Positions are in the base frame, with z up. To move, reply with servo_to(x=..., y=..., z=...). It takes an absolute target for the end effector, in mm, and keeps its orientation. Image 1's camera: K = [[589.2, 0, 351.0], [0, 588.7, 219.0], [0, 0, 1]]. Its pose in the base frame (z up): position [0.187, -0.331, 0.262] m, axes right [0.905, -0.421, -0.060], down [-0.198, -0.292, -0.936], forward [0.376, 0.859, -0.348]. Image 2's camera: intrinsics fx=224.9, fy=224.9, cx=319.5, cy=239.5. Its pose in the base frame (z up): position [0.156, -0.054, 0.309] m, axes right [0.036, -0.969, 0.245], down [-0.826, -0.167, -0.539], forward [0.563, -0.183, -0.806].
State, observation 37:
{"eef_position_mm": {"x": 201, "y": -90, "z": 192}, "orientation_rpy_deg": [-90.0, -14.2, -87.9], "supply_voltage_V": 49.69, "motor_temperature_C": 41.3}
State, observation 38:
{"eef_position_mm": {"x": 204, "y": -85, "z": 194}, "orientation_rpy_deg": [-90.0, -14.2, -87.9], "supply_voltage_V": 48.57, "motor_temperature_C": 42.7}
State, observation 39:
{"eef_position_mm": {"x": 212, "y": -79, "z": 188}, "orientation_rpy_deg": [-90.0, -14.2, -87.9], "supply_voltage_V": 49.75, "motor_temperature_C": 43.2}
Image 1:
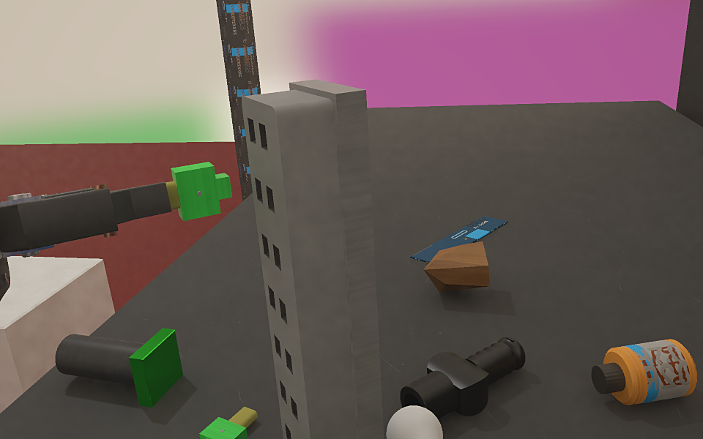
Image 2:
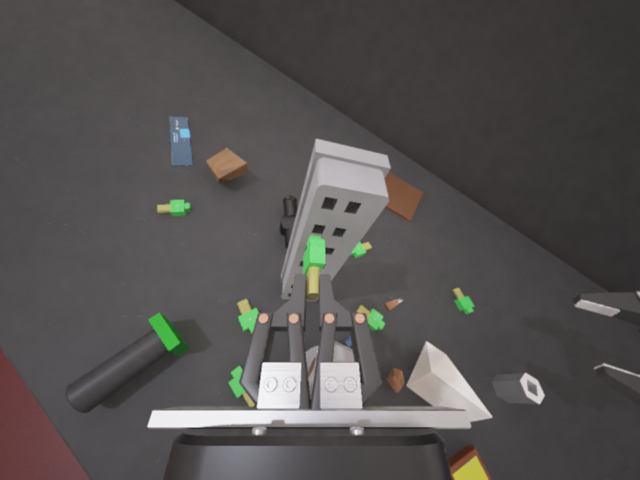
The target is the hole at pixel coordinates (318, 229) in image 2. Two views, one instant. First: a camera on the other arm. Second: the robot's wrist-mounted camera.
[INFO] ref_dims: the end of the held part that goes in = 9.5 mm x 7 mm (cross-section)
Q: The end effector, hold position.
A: servo_to(x=212, y=-79, z=188)

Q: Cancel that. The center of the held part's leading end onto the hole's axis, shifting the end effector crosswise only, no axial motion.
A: servo_to(x=212, y=-83, z=184)

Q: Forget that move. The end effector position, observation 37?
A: {"x": 201, "y": -90, "z": 192}
